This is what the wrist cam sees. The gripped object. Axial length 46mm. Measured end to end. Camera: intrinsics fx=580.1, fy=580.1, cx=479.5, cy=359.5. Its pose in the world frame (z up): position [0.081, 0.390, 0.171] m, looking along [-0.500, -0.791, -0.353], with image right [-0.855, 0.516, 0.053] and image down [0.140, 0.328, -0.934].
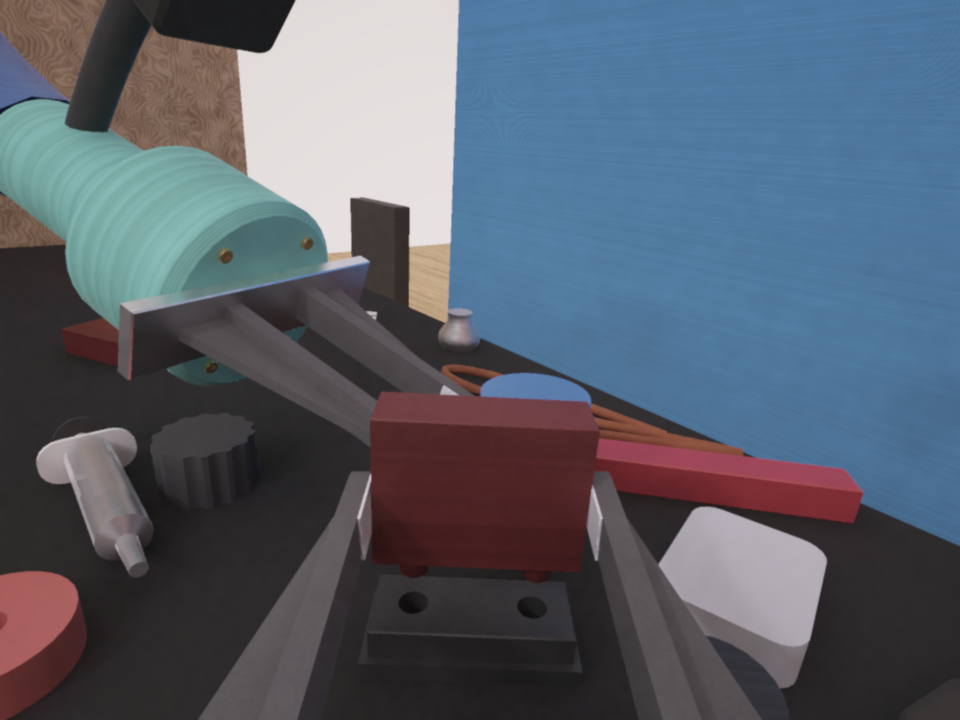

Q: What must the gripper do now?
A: It's lined up and straight, so push it straight in.
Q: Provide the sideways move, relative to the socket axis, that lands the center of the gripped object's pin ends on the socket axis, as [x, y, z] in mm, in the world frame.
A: [0.0, 0.0, 0.0]
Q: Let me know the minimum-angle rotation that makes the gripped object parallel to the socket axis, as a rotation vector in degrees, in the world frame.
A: [0, 0, 0]
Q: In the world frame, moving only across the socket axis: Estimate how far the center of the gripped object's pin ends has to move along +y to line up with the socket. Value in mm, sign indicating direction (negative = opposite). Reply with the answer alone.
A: 0.0
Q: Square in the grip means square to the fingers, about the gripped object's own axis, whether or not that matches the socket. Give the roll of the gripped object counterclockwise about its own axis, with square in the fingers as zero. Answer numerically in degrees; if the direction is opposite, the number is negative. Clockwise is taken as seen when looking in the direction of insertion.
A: 0.1
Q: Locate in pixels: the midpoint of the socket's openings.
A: (472, 604)
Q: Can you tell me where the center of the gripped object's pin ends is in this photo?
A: (474, 572)
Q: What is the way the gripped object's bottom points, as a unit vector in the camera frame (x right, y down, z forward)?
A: [-0.05, 0.93, 0.35]
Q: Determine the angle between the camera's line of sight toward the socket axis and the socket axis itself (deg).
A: 46.5
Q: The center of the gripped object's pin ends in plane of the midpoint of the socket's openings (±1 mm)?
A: No
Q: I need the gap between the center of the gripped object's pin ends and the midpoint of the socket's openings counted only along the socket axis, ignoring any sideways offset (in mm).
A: 10.6
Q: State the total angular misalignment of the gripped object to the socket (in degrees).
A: 0.1
